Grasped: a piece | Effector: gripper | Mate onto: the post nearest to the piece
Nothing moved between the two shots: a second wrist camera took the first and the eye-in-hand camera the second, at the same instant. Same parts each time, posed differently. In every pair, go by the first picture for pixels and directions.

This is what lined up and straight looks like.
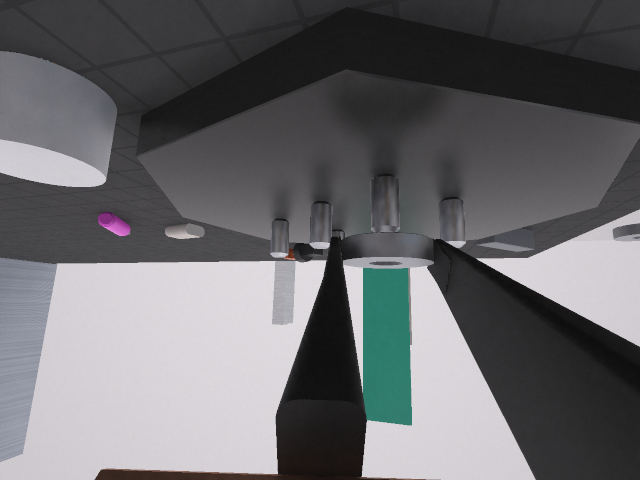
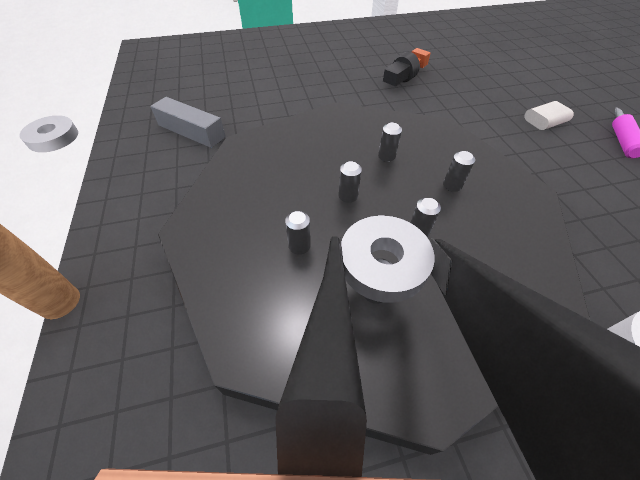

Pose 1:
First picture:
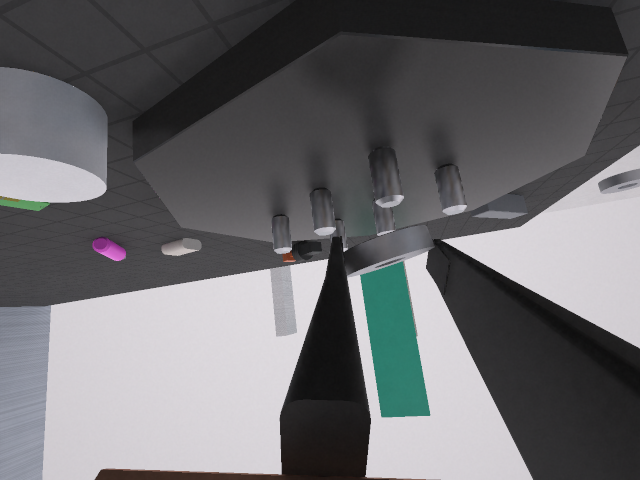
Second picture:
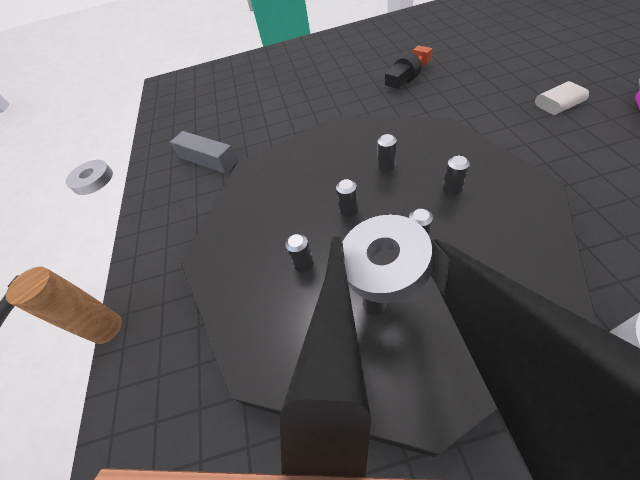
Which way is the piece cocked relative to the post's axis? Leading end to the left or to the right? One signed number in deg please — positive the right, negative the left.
-10
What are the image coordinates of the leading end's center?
(382, 242)

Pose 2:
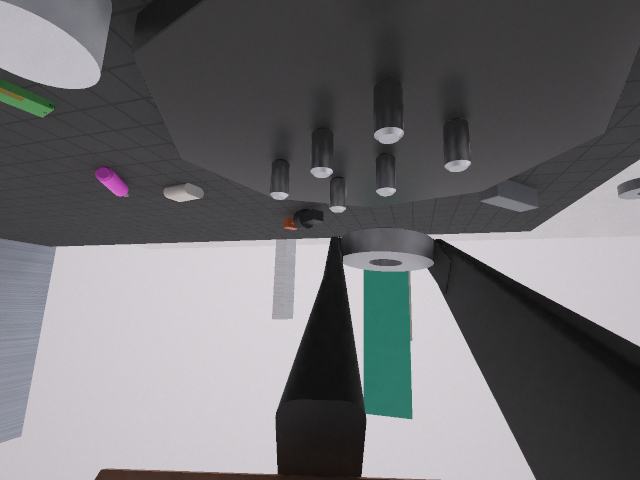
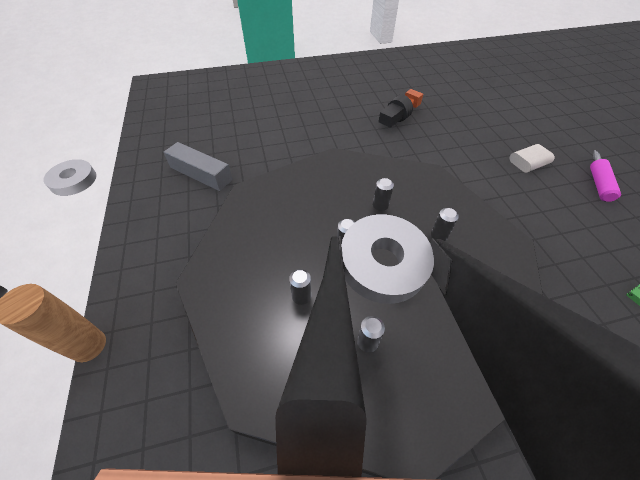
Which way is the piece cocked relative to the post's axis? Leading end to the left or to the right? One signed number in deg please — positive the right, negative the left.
2
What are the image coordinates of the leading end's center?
(385, 241)

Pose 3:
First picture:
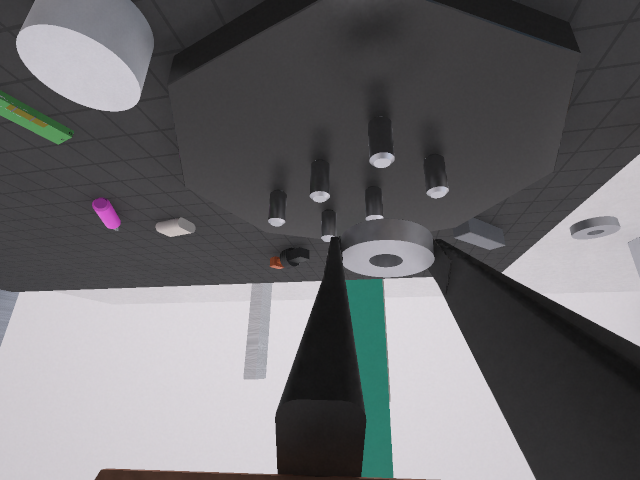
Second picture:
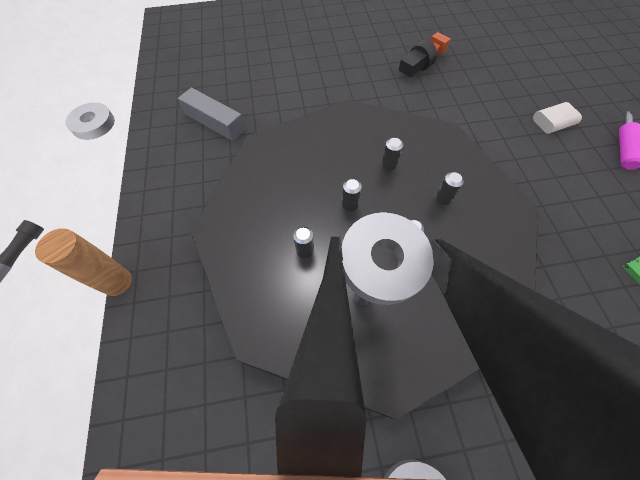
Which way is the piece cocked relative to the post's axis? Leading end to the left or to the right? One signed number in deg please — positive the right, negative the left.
2
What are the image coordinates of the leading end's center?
(385, 241)

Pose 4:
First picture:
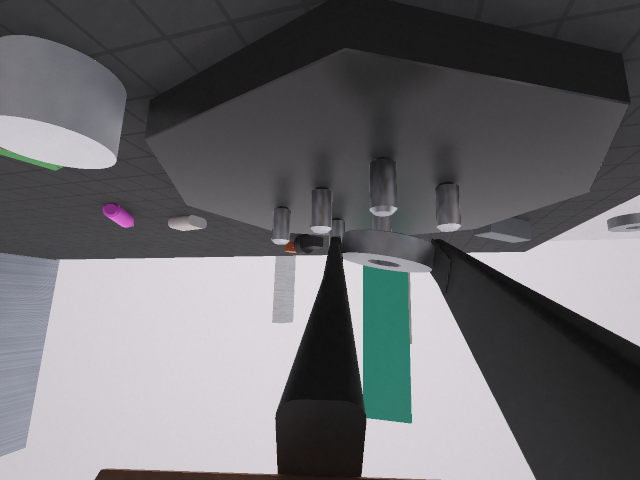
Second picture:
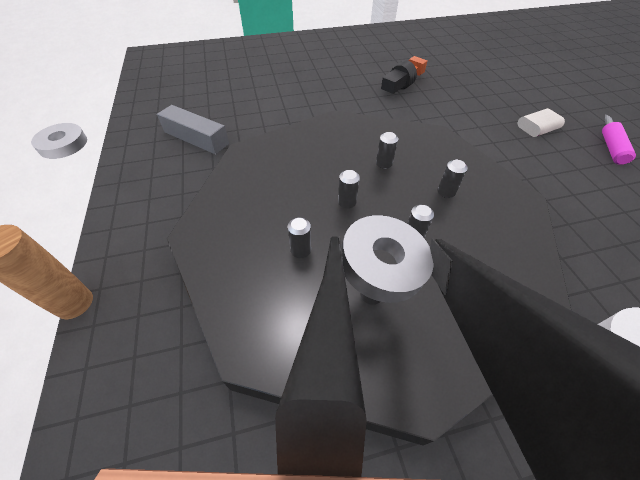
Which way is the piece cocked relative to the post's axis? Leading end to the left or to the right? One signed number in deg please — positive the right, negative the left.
9
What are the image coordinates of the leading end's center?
(387, 241)
